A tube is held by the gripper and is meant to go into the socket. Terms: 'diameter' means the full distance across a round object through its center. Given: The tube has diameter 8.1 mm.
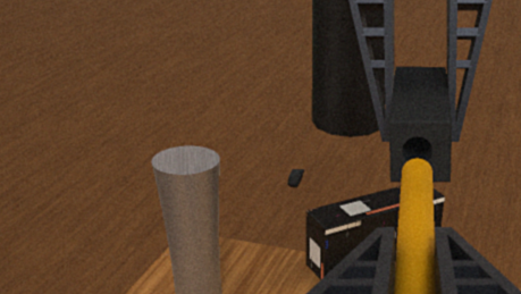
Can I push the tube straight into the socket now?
Yes. It's lined up and straight, so guide it straight in.
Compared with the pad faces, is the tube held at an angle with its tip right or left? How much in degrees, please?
0.7 degrees right
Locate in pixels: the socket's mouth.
[417, 150]
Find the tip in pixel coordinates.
[417, 172]
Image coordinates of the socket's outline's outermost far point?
[417, 165]
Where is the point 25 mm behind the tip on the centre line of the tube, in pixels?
[416, 214]
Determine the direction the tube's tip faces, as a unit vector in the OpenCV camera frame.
[0.00, -0.45, 0.89]
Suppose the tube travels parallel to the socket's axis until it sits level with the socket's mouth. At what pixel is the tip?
[417, 150]
